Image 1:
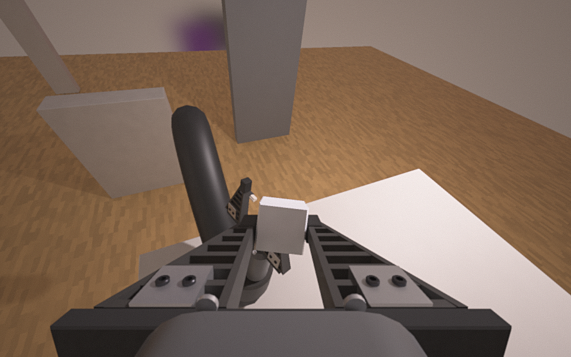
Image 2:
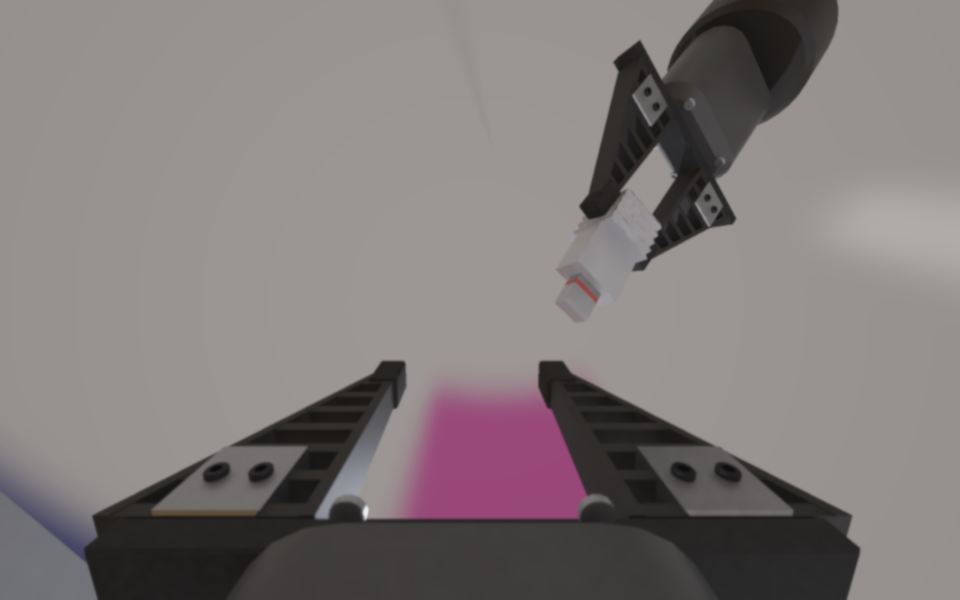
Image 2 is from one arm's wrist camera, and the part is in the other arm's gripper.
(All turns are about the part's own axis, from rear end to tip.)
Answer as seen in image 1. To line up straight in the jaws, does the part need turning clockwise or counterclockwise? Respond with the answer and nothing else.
Counterclockwise
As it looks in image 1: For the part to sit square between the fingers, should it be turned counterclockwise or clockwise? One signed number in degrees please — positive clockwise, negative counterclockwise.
-6.6
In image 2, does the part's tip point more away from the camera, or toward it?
Toward
